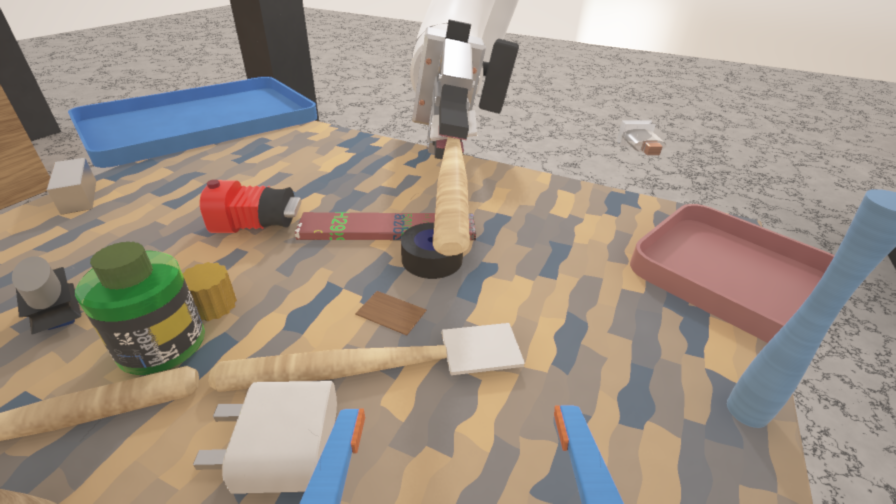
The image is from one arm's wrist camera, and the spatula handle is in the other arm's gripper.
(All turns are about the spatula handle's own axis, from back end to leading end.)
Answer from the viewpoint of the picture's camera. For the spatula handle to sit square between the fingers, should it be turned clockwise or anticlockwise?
Clockwise
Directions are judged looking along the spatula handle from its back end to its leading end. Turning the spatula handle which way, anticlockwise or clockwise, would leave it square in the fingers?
Anticlockwise
